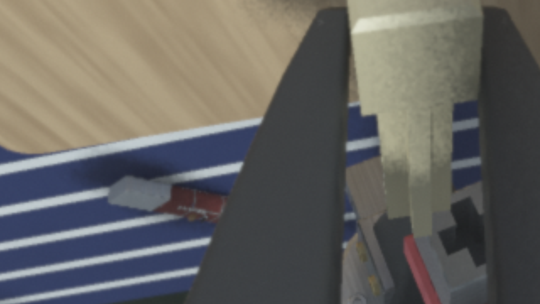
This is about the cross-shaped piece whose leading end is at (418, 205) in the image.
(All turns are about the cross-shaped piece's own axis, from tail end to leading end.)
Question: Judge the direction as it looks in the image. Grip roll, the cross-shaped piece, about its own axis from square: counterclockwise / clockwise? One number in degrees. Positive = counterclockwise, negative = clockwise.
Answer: 8

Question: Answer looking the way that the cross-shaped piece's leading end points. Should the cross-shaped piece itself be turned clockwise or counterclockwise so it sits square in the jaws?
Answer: Clockwise

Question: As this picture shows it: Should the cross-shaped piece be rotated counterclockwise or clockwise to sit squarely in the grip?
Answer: Clockwise
